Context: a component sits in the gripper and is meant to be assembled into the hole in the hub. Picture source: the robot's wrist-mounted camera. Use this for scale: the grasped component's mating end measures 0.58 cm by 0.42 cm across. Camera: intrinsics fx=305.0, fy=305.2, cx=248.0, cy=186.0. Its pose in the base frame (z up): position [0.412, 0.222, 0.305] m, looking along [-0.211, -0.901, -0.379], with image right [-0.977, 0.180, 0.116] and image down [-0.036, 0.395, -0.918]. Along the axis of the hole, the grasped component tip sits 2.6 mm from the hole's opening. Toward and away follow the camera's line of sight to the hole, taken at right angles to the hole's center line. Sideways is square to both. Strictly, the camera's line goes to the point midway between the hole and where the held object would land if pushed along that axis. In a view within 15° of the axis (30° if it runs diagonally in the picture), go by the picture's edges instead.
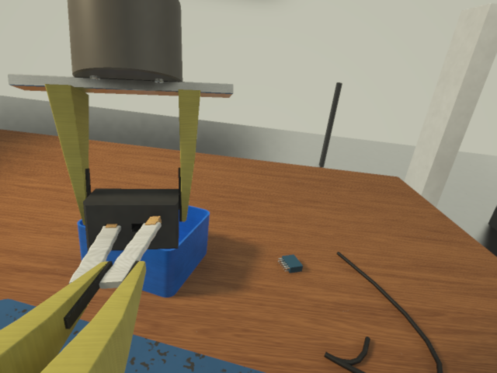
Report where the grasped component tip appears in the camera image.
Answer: x=156, y=219

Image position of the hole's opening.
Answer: x=137, y=227

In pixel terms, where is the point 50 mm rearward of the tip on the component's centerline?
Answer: x=124, y=266

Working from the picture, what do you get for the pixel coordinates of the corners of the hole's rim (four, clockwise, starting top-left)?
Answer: x=131, y=223, x=143, y=223, x=143, y=231, x=131, y=231

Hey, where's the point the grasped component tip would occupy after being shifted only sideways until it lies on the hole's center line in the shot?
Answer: x=136, y=229

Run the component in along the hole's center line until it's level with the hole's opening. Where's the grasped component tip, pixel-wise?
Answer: x=156, y=217

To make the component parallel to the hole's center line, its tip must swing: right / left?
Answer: Left

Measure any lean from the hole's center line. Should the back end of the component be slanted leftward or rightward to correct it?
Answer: It should be slanted rightward.

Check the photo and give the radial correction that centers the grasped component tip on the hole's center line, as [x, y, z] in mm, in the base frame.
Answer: [10.6, 0.8, -6.3]

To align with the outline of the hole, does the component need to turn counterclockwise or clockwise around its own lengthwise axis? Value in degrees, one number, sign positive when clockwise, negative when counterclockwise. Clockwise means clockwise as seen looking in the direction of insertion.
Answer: +7

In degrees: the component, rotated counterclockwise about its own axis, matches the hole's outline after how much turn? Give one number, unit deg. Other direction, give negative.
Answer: -7

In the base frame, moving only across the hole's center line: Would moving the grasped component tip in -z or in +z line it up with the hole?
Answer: -z

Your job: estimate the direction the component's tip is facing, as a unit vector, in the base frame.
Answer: [-0.17, -0.98, -0.10]

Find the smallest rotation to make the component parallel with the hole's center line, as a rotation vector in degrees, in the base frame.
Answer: [1, -1, 10]

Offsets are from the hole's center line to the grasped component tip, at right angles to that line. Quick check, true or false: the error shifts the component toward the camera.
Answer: True

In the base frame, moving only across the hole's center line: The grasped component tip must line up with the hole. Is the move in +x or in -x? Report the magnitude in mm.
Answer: +x, 10.6 mm

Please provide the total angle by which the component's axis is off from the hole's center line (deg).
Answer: 10°
